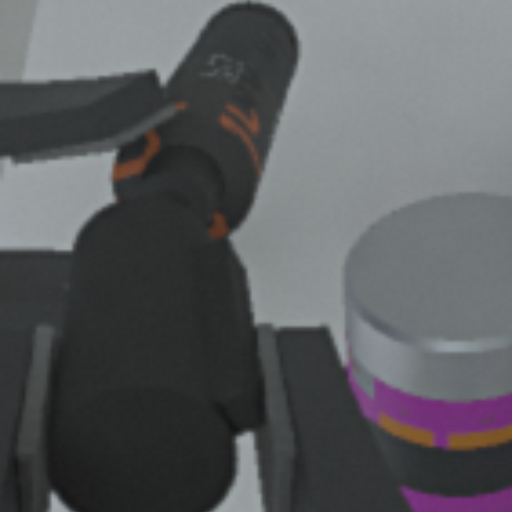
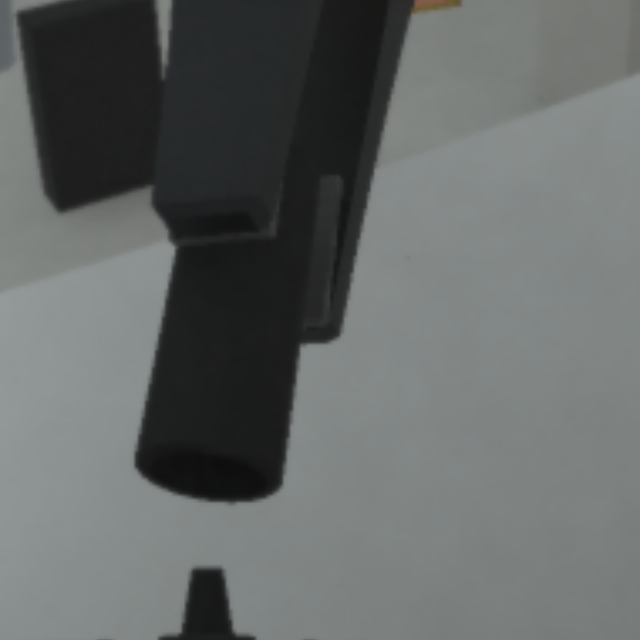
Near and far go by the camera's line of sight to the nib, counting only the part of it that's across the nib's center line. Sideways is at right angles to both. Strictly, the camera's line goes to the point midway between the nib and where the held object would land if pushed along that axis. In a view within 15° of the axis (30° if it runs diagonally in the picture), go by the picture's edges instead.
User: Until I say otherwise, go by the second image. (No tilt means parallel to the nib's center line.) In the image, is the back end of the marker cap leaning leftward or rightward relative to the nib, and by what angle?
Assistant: Rightward, 9°

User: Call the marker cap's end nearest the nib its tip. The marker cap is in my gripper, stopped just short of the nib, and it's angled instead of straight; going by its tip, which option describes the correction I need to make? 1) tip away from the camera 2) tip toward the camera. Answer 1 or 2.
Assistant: 1
